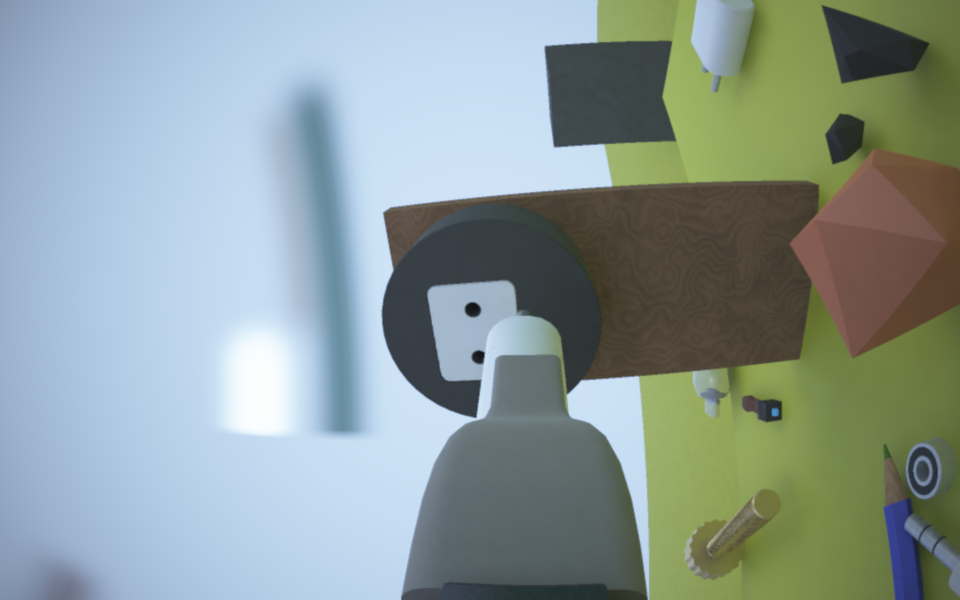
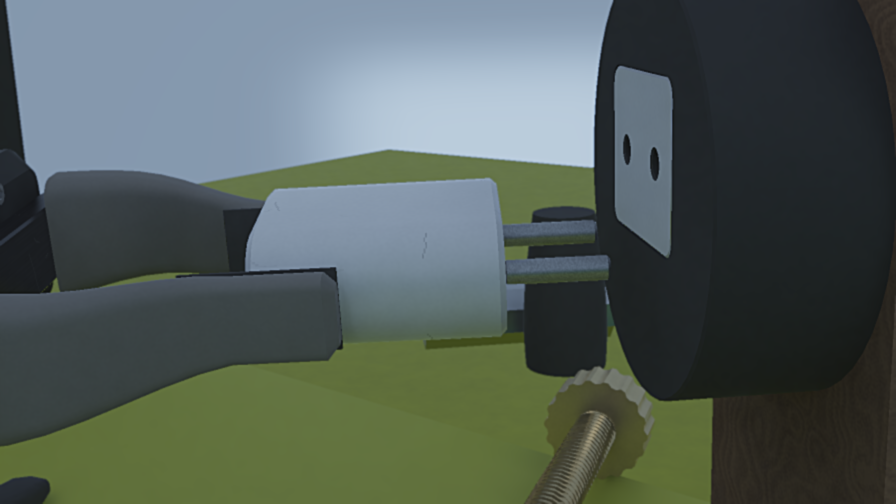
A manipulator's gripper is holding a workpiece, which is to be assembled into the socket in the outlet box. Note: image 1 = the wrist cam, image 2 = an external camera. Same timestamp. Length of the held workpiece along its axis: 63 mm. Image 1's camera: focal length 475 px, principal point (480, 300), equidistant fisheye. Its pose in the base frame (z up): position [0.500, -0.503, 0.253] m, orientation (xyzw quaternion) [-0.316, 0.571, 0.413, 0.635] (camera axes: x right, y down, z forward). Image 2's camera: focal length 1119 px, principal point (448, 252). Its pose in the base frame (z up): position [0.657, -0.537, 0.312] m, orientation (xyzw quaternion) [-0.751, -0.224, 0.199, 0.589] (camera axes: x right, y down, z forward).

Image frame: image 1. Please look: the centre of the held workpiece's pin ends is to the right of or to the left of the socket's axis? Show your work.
Tip at (522, 339), socket at (476, 334)
Gap along the axis ≈ 7.2 mm
Pushed straight in, it lands at (523, 329)
Its miss has a component of 45.7 px to the right
Scale that way ≈ 2.81 px/mm
Offset = 45.7 / 2.81 = 16.3 mm
Final answer: right

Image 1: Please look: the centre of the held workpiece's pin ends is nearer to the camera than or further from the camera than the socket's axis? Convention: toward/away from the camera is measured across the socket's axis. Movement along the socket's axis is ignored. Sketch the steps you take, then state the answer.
Image 1: tip at (522, 339), socket at (476, 334)
Image 2: tip at (602, 248), socket at (640, 156)
Let g be the gap along the axis, d the offset away from image 1's camera, and s the offset to the right in image 1
s ≈ 16.2 mm
In image 1 it looks -2.5 mm out along the axis: 0.45 g + 0.89 d - 0.09 s = -2.5
In image 2 it looks 7.5 mm out along the axis: 0.97 g + 0.24 d + 0.1 s = 7.5
Solving: g = 7.3 mm, d = -4.8 mm
Final answer: nearer

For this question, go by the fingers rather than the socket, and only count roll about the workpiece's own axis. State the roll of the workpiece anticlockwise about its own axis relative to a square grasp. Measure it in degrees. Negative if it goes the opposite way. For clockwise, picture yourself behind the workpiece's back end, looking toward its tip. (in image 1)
-3

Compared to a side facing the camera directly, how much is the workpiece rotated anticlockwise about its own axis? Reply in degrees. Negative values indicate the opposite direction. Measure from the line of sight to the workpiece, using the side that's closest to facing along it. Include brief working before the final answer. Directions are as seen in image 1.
Across its tip, its midline runs from (516, 338) to (528, 339)
Square to the camera, that would run from (516, 339) to (528, 339)
So it's rolled about 2° clockwise
Final answer: -2

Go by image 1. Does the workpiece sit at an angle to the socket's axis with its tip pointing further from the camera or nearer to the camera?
nearer

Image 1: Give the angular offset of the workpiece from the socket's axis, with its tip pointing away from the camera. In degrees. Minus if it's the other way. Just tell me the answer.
-6

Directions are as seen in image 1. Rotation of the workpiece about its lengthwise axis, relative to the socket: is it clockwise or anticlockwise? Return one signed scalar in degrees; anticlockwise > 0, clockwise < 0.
-8

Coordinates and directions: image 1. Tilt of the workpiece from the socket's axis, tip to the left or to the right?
left
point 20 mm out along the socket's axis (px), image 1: (468, 361)
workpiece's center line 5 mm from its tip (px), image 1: (522, 347)
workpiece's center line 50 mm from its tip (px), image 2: (335, 261)
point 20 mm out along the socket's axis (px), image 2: (533, 161)
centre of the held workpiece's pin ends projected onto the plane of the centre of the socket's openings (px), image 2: (640, 246)

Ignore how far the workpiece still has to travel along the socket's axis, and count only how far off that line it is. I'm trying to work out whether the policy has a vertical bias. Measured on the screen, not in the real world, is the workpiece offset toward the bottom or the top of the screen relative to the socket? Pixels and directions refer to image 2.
Bottom
